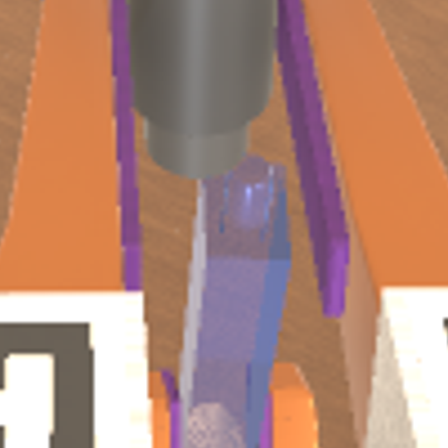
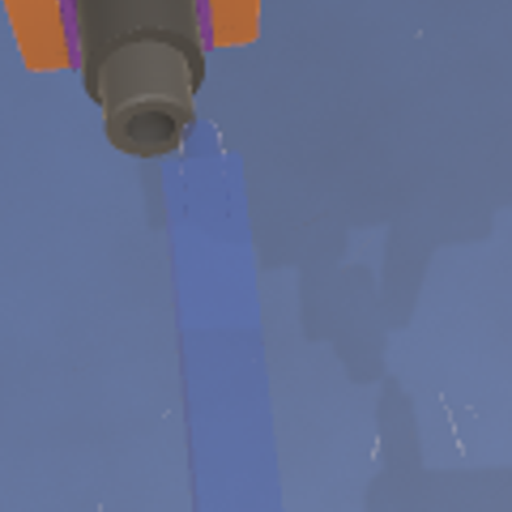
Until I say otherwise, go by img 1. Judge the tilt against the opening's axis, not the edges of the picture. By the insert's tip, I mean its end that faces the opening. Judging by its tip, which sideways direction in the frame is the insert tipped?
Right

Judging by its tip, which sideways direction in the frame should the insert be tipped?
Left

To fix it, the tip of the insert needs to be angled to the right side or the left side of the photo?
It needs to be angled to the left side.

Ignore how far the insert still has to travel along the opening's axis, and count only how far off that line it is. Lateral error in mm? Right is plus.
4.2 mm

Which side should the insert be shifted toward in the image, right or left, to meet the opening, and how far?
Left, 4.2 mm

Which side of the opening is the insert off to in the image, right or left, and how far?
Right, 4.2 mm

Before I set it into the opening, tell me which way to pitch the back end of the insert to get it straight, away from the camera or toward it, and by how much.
Toward the camera by 7°

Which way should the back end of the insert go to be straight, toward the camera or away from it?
Toward the camera, by 7°.
